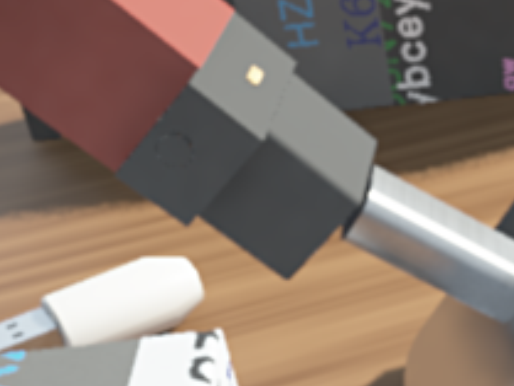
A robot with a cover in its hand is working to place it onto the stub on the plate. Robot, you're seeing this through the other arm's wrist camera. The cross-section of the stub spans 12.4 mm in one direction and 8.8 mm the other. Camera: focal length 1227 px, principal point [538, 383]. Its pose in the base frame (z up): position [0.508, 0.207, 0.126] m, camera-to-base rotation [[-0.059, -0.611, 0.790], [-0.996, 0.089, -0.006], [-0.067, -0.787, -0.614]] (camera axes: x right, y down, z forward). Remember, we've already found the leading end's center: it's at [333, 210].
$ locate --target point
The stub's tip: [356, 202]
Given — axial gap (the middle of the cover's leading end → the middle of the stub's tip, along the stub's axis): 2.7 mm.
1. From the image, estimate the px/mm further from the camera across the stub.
1.4
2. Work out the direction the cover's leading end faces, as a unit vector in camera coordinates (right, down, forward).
[0.73, 0.56, 0.40]
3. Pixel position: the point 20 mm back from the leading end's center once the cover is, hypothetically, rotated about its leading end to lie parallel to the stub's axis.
[194, 138]
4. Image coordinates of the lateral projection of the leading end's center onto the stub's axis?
[339, 192]
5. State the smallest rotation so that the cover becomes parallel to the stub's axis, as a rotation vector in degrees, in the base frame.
[-10, -2, 3]
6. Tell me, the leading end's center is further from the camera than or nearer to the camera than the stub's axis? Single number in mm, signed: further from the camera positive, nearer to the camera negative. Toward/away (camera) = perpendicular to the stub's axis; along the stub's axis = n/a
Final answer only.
-1.9
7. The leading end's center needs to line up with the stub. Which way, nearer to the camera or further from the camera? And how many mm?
1.9 mm further
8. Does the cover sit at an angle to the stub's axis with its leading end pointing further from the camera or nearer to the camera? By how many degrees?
1.2° further
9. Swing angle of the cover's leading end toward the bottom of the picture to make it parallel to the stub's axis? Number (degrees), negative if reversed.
-10.2
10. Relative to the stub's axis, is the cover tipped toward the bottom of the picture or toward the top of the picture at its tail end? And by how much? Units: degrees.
10.2° up
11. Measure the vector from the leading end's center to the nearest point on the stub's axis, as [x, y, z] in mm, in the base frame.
[2.9, -0.8, 1.0]
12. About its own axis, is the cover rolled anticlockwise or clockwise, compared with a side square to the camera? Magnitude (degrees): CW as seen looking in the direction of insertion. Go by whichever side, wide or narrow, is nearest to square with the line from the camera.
26.5° clockwise
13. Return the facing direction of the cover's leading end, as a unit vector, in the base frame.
[-0.07, -0.68, -0.73]
